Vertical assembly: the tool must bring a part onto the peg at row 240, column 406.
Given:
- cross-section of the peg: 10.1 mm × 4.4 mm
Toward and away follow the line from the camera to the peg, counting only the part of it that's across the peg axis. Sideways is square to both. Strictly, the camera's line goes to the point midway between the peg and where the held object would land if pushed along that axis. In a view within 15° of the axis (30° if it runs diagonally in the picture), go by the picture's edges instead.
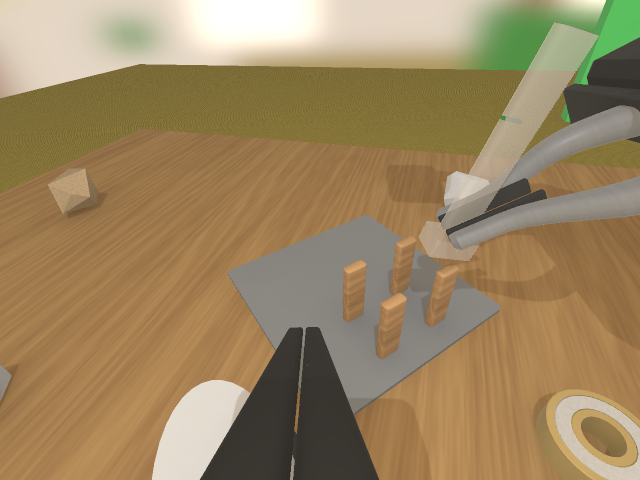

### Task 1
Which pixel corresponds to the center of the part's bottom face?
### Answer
(443, 249)

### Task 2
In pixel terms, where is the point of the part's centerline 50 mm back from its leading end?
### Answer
(513, 133)

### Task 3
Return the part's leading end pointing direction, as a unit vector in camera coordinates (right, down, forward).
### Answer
[-0.23, 0.77, 0.60]

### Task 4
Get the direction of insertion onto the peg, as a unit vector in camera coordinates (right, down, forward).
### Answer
[0.04, 0.80, 0.60]

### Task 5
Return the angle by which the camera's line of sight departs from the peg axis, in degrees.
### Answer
54°

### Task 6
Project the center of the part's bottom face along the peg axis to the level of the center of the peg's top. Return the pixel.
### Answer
(441, 254)

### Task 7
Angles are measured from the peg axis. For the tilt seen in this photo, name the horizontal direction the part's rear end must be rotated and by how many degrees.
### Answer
Left, 15°

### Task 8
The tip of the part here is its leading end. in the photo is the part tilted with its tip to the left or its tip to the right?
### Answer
left

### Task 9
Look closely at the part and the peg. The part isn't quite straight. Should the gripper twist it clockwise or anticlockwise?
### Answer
anticlockwise

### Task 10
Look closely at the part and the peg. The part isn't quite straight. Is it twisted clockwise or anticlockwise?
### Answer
clockwise

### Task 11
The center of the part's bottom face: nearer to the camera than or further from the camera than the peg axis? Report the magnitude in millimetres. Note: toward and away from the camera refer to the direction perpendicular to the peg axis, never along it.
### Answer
nearer, 6 mm

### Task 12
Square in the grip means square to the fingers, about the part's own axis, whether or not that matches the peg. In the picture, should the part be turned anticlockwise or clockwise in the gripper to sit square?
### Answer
clockwise

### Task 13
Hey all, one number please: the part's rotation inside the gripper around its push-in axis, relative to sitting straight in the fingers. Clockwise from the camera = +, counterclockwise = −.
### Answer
-14°
